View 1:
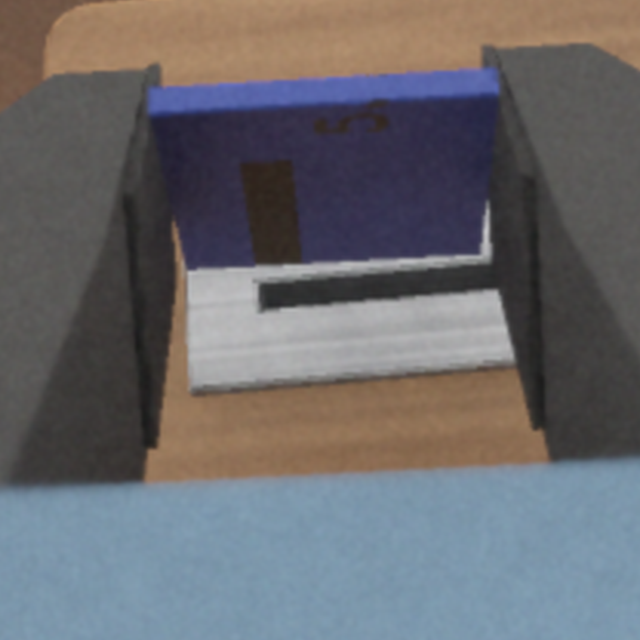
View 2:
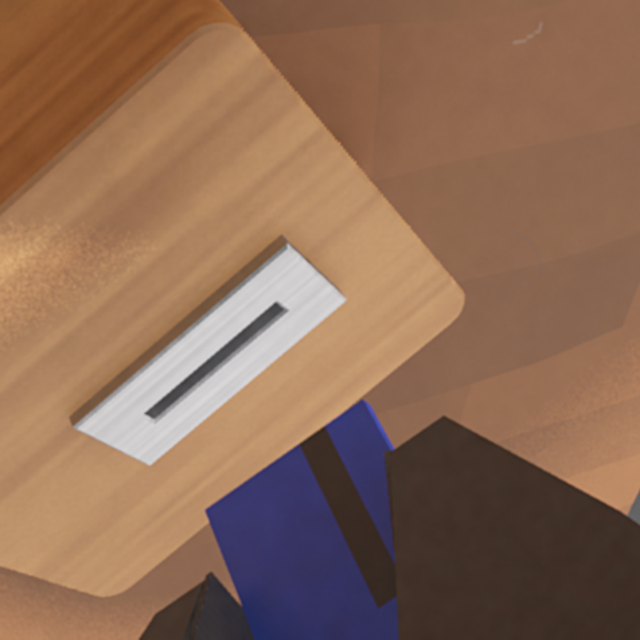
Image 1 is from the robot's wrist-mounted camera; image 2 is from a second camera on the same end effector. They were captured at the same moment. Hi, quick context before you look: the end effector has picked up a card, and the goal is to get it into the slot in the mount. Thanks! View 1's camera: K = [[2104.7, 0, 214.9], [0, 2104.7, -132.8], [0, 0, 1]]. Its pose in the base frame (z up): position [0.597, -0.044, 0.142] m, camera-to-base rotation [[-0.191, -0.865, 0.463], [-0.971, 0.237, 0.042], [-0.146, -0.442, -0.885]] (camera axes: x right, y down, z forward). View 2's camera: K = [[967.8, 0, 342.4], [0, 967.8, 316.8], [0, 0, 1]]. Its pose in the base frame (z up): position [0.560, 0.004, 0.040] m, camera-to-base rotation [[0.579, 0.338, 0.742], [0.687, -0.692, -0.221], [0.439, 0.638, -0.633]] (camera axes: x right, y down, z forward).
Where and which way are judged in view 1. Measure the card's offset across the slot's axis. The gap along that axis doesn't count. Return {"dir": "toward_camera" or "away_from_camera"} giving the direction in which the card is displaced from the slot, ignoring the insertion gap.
{"dir": "toward_camera"}
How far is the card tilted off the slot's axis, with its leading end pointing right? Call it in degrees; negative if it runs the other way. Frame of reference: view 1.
-5
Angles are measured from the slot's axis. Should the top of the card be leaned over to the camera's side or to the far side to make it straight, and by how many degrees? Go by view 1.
To the camera's side, 2 degrees.
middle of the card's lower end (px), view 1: (332, 251)
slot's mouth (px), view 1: (390, 283)
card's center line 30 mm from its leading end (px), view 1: (323, 102)
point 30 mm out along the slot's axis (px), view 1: (362, 182)
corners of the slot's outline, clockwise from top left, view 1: (257, 282), (522, 258), (525, 284), (259, 309)
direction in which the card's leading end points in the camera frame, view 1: [0.07, 0.50, 0.86]
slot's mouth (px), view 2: (214, 363)
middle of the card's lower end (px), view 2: (286, 456)
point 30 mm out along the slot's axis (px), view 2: (304, 532)
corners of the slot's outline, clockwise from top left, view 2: (144, 415), (276, 303), (286, 311), (155, 421)
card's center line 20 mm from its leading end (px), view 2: (353, 602)
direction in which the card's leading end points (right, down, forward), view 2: [-0.40, -0.71, 0.57]
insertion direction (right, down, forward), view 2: [-0.44, -0.64, 0.63]
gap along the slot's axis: 21.9 mm
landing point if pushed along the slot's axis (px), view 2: (221, 339)
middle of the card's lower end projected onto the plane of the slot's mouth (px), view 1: (355, 318)
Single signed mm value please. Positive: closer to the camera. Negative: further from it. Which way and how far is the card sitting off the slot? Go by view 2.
3.8
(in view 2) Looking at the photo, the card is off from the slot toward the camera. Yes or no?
Yes
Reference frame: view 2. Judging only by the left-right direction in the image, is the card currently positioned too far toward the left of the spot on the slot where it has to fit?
No
